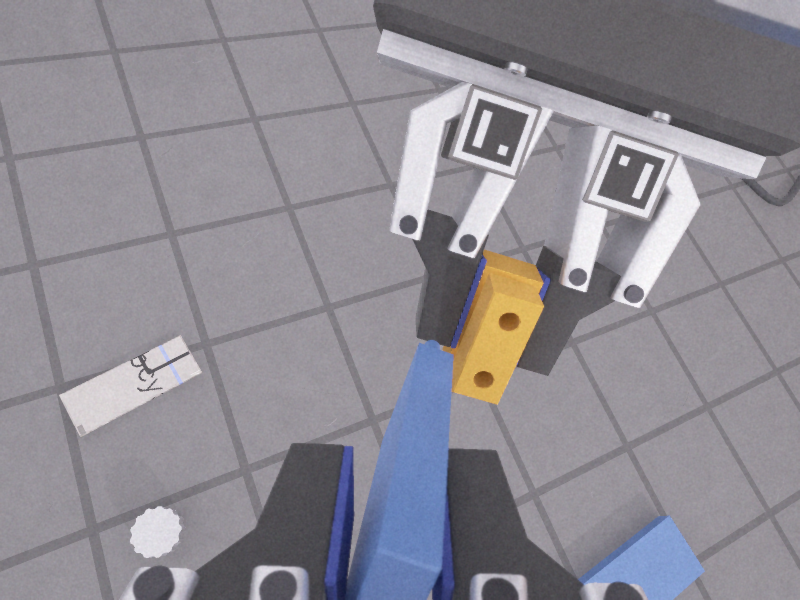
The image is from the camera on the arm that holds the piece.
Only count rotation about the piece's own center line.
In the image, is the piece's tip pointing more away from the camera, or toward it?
away

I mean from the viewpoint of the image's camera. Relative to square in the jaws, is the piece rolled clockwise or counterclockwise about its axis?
clockwise

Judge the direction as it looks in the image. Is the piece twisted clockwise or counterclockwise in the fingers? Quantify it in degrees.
clockwise, 16°

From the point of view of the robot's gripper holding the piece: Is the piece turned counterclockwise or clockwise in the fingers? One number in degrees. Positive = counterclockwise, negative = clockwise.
-16
